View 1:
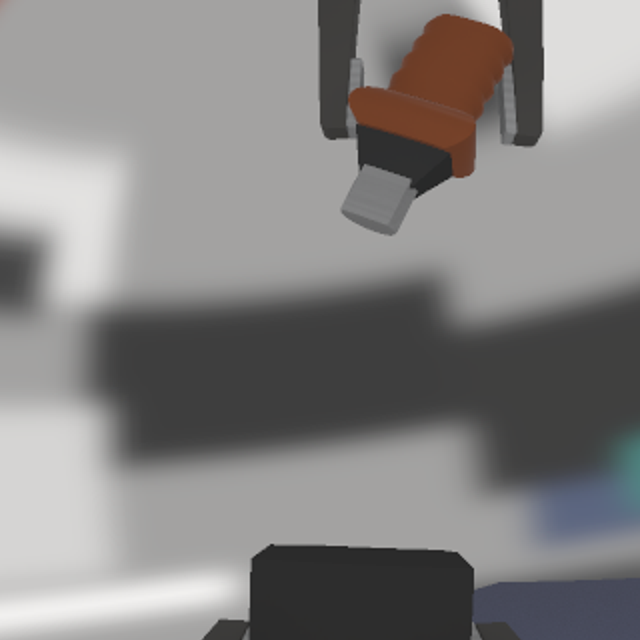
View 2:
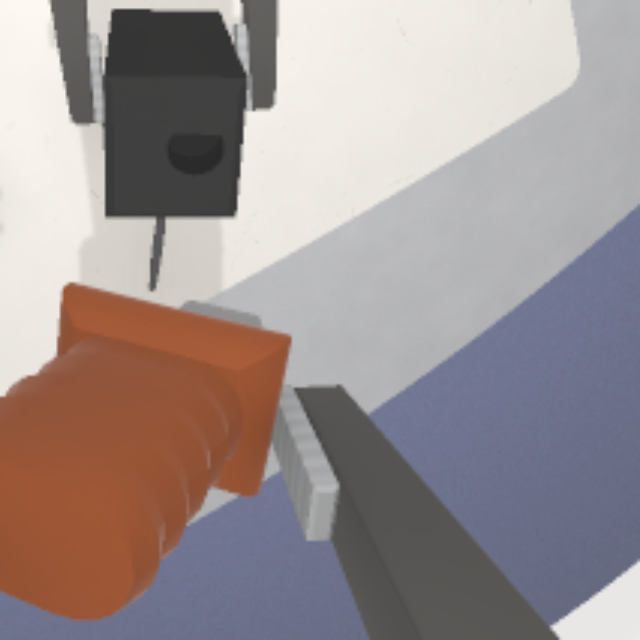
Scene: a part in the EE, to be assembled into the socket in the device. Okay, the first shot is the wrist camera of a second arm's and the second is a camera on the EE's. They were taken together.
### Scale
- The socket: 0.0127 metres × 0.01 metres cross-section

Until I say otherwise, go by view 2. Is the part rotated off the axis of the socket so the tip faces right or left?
Right

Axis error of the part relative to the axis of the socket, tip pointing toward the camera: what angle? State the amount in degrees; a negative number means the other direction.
-26

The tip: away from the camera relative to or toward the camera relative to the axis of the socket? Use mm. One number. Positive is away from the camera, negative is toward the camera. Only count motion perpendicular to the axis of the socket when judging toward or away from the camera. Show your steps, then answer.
View 2: tip at (221, 329), socket at (195, 149)
View 1: tip at (367, 222), socket at (342, 547)
Let g be the gap along the axis, d the offset away from view 2's camera, and s the offset to the right in view 2
s ≈ -0.8 mm
In view 2 it looks 25.5 mm out along the axis: 0.45 g + 0.9 d + 0.01 s = 25.5
In view 1 it looks 63.0 mm out along the axis: 1.0 g + 0.01 d = 63.0
Solving: g = 63.0 mm, d = -3.2 mm
Answer: -3.2

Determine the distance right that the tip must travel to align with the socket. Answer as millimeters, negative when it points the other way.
0.8

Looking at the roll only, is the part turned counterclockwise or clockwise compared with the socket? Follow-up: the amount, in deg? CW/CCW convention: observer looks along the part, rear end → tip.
3° clockwise

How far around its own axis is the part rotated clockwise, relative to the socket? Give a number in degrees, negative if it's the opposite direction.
3
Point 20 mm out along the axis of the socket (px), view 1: (347, 431)
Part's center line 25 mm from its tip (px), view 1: (419, 125)
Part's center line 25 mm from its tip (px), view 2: (156, 395)
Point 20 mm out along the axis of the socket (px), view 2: (203, 195)
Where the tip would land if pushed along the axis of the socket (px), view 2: (189, 138)
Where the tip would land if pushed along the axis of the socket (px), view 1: (348, 547)

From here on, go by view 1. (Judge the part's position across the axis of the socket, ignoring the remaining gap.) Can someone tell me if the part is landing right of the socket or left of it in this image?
It's landing right of it.
